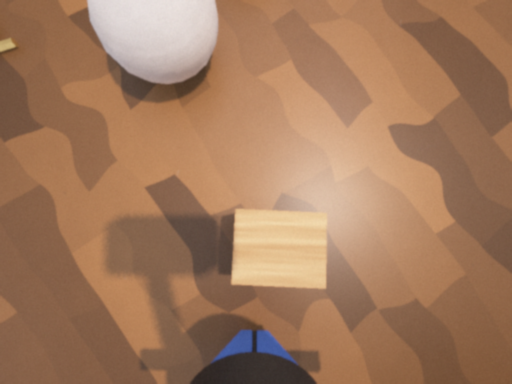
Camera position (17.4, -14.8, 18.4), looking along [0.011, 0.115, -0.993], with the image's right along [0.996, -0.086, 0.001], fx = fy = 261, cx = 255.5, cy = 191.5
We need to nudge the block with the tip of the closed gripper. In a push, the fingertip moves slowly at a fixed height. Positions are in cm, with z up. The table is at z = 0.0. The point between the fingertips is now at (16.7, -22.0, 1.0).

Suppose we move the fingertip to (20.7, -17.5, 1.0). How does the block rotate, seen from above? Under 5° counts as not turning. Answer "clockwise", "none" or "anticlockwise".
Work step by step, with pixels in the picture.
The push goes from (254, 338) to (310, 260).
In the picture, it goes mostly up.
The center of mass is at (276, 244).
The push's line passes right of the center of mass.
Pushing up, right of the center of mass, turns it counterclockwise.
Answer: anticlockwise
